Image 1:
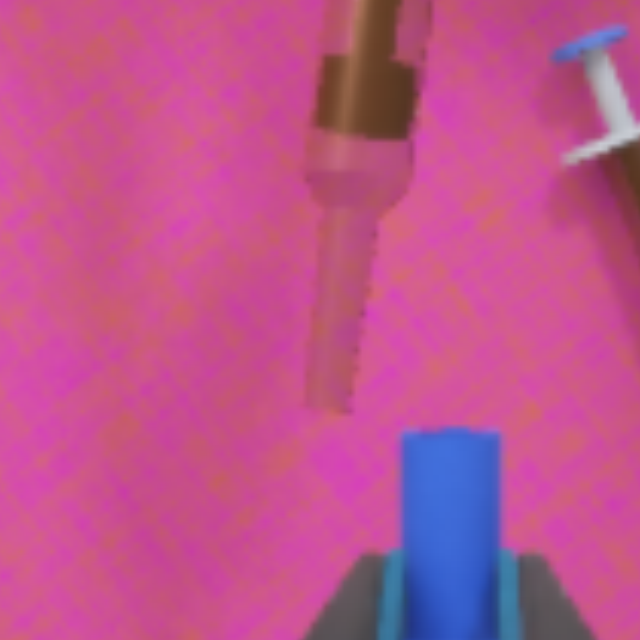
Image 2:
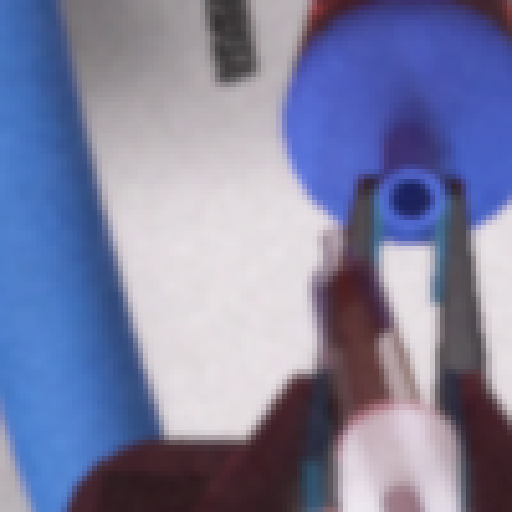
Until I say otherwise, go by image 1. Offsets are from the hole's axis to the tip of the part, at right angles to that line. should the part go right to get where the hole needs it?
yes
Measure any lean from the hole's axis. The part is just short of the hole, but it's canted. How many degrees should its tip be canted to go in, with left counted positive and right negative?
-8°
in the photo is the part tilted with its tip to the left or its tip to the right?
left
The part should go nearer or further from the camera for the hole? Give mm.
Further, 5.2 mm.
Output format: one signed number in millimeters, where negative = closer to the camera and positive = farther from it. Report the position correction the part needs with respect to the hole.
5.2
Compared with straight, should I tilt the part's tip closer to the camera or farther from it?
Farther from the camera.
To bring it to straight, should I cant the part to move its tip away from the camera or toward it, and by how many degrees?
Tip away from the camera, 7°
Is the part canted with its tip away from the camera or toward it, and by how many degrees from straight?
Tip toward the camera, 7°
